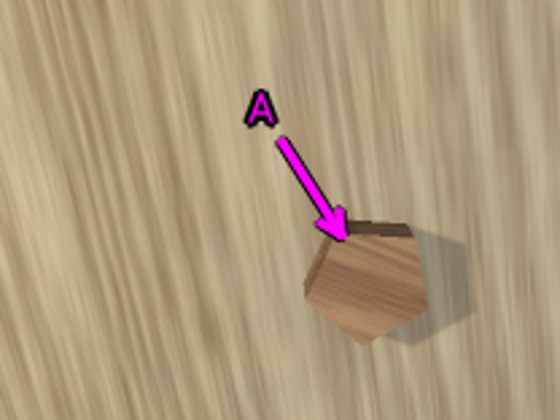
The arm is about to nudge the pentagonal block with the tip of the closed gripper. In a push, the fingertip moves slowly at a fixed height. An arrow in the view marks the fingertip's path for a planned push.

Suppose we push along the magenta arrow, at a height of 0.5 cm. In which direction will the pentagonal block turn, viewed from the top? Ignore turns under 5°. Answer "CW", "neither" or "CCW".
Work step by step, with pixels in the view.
The push goes from (281, 141) to (341, 235).
In the view, it goes mostly down.
The center of mass is at (366, 277). Projected to the push's height, it's at (365, 273).
The push's line passes through the center of mass.
Pushing down, through the center of mass, slides it with almost no turn.
Answer: neither
